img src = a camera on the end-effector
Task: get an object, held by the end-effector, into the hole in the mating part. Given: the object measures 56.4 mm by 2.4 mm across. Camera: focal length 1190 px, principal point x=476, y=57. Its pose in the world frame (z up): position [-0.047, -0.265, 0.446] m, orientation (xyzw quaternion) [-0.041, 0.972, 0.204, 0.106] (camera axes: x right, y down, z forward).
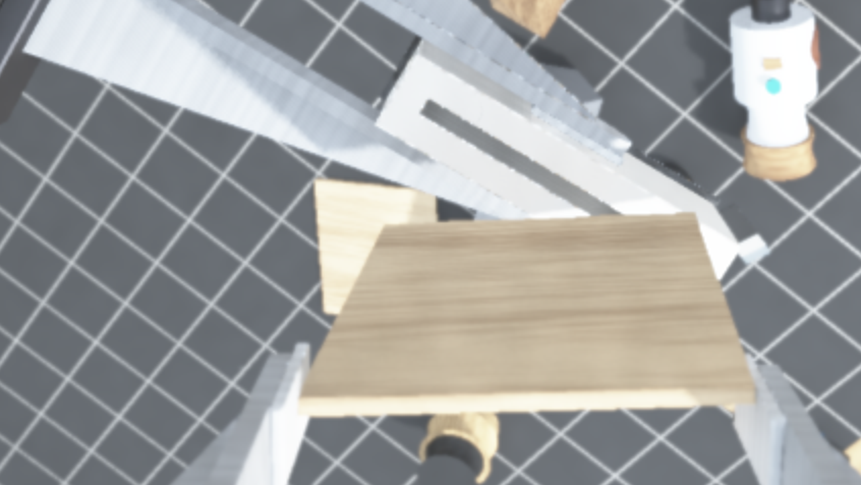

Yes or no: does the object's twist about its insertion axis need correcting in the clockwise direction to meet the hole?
Yes
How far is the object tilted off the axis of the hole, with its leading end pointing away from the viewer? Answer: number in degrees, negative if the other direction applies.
-0.3
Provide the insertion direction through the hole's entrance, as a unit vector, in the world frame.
[0.19, 0.26, -0.94]
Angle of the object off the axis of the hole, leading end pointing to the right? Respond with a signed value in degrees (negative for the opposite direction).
3.9
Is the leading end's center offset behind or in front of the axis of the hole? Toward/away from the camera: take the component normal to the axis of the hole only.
Behind
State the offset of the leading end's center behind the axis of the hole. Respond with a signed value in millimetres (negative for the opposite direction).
5.7
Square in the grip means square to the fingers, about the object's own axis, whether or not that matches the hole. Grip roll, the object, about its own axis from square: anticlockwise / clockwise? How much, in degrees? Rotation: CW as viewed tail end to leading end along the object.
4.9° anticlockwise
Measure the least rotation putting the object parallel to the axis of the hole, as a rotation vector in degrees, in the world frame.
[1, -4, -1]
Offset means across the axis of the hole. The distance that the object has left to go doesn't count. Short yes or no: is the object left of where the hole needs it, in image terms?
Yes
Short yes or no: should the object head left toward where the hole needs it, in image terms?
No
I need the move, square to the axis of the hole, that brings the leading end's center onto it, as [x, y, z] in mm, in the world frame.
[-3.1, -6.4, -2.4]
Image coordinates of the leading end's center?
x=538, y=224
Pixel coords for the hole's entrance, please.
x=559, y=186
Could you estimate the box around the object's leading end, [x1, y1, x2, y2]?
[384, 211, 695, 236]
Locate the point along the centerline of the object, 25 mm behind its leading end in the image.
x=533, y=271
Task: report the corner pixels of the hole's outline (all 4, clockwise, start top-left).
x=428, y=98, x=696, y=257, x=686, y=272, x=419, y=114
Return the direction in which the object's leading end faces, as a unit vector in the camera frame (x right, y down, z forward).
[0.08, -0.17, 0.98]
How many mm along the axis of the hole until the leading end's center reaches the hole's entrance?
2.0 mm
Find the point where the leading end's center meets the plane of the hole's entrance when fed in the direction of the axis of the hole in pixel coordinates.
x=537, y=220
